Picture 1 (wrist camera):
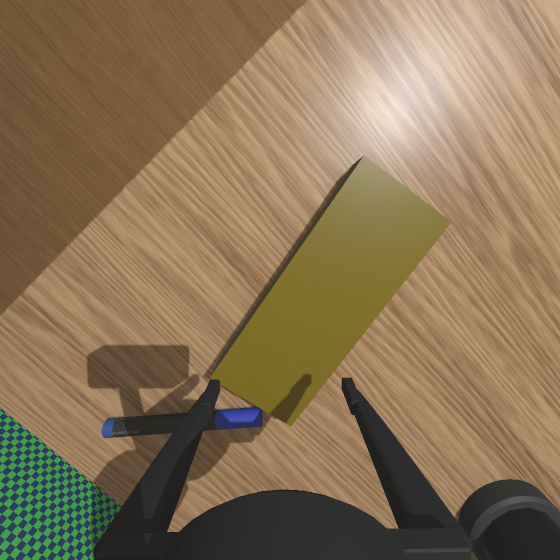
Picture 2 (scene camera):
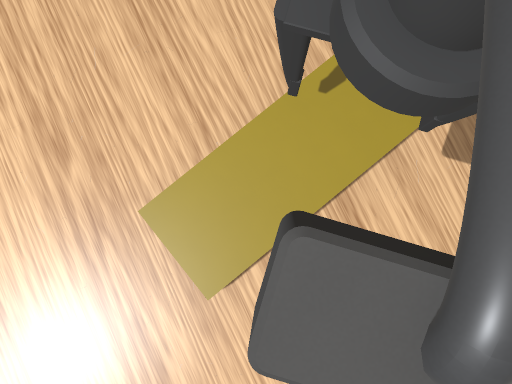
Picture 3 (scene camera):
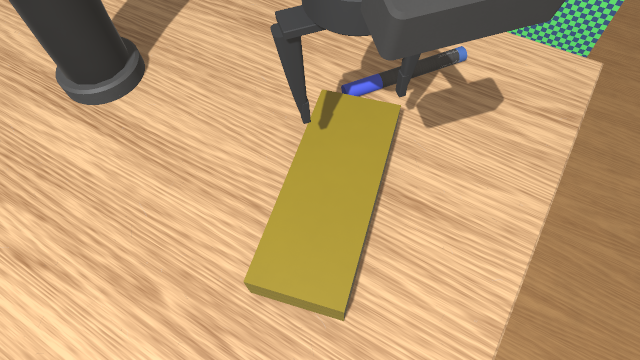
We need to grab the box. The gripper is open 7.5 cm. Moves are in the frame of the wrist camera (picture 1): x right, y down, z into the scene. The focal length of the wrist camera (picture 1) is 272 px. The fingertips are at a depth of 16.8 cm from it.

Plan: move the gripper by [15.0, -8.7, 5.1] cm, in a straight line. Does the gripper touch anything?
Yes

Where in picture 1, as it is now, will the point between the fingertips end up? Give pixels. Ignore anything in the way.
[467, 252]

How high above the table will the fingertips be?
0.6 cm
